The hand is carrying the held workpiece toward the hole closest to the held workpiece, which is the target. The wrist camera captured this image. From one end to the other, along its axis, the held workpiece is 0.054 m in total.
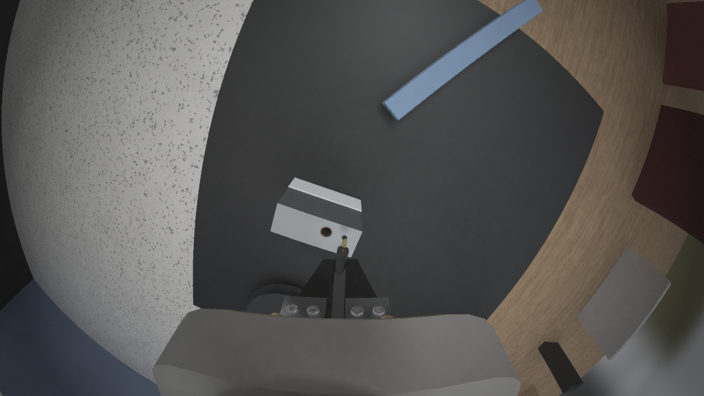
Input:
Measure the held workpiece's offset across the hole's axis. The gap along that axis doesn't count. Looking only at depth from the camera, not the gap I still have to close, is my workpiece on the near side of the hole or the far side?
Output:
It's on the near side.
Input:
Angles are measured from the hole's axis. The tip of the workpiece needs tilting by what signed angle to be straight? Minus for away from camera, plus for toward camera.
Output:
+14°
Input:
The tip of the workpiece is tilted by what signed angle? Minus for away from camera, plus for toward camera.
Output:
-14°
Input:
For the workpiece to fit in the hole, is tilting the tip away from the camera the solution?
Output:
No
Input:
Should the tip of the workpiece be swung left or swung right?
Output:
It should be swung left.
